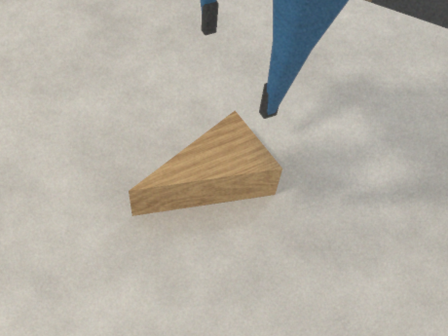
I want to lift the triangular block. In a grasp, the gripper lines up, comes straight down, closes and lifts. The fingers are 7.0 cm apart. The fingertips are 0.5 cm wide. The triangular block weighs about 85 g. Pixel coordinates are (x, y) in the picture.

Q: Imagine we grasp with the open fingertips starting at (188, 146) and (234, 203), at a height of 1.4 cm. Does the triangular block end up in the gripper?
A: Yes.
